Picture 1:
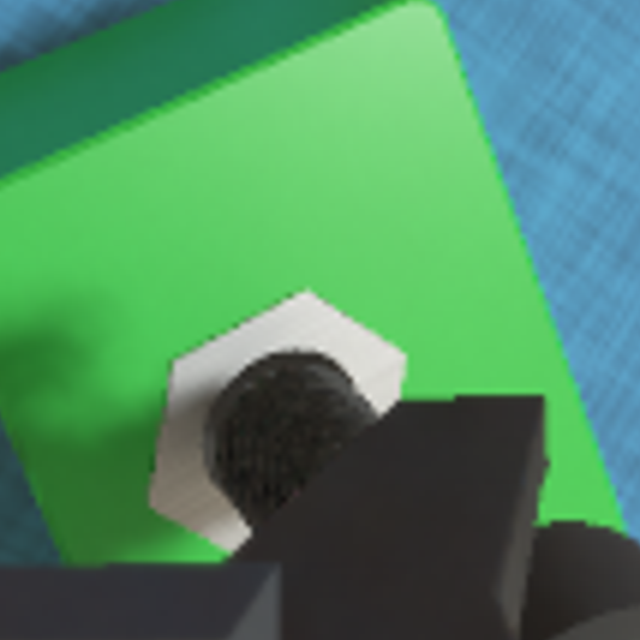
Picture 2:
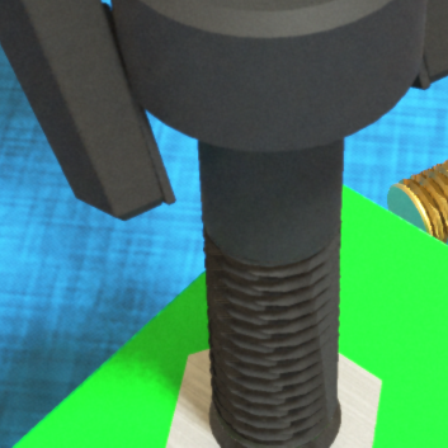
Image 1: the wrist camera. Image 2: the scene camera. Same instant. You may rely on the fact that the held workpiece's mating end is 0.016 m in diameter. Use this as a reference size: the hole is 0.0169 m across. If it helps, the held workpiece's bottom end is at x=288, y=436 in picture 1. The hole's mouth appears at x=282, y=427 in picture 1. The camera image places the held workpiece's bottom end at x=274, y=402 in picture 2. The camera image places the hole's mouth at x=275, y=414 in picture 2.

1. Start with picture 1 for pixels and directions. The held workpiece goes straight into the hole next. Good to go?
Yes. It's lined up and straight, so push it straight in.
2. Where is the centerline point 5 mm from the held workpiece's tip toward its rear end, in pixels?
x=301, y=453
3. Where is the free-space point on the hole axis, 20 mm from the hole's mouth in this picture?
x=338, y=498
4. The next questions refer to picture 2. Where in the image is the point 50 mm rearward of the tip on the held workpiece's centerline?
x=270, y=126
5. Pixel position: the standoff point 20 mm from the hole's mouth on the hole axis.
x=273, y=317
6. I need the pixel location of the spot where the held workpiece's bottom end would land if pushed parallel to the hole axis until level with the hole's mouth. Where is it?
x=274, y=414
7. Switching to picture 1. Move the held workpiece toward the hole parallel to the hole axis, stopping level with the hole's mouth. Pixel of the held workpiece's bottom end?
x=282, y=427
